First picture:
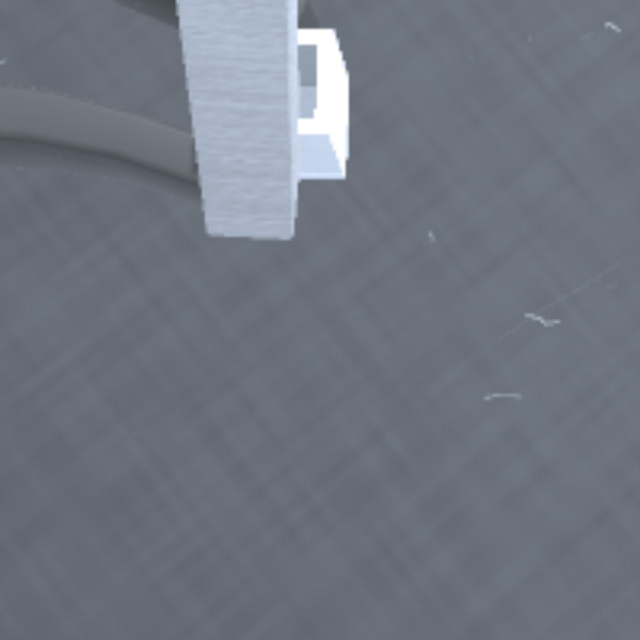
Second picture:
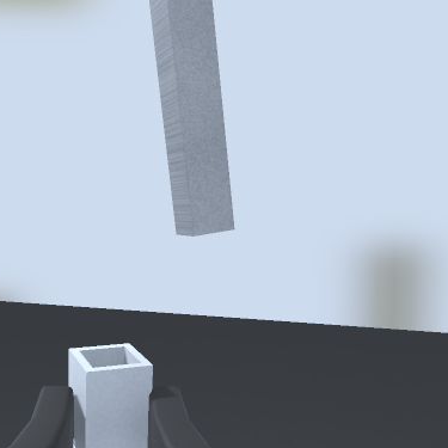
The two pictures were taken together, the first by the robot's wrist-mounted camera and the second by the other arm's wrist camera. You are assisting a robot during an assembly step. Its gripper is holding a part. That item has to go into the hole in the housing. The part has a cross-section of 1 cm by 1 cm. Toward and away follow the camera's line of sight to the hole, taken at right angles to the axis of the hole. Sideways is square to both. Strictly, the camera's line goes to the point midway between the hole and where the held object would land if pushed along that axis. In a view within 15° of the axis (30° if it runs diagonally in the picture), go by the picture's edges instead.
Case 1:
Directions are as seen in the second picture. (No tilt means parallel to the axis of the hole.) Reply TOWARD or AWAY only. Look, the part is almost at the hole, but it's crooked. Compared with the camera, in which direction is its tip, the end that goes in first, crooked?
TOWARD

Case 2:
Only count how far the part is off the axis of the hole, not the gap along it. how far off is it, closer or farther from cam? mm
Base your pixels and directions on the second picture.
farther, 10.4 mm

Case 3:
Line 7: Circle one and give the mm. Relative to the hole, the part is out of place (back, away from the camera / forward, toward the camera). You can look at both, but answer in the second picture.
Back, away from the camera, 10.4 mm

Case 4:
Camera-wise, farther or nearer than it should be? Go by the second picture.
Farther

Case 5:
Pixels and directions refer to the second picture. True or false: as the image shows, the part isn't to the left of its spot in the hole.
True

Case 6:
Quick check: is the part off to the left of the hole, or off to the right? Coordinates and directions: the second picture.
It's off to the right.

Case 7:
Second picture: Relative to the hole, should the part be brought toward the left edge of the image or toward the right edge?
It should be brought toward the left edge.

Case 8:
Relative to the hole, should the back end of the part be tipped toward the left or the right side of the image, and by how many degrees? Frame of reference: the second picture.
Toward the right side, 9.3 degrees

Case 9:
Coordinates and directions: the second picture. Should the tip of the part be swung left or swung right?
It should be swung left.

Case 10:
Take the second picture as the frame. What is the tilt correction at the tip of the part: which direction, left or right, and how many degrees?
Left, 9.3°
